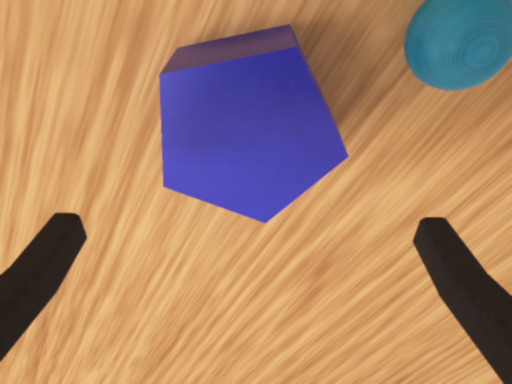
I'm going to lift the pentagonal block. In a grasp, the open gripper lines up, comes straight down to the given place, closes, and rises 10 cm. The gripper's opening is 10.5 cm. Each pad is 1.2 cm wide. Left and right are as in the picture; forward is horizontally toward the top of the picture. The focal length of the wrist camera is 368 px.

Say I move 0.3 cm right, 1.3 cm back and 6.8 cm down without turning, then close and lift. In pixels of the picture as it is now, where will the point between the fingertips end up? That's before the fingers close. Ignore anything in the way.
[259, 155]

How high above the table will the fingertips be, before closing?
1.5 cm

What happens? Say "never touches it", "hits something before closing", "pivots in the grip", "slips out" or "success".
success

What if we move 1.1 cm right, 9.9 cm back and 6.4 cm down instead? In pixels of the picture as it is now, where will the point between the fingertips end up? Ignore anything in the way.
[272, 280]

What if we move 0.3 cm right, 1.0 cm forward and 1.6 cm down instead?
[260, 174]
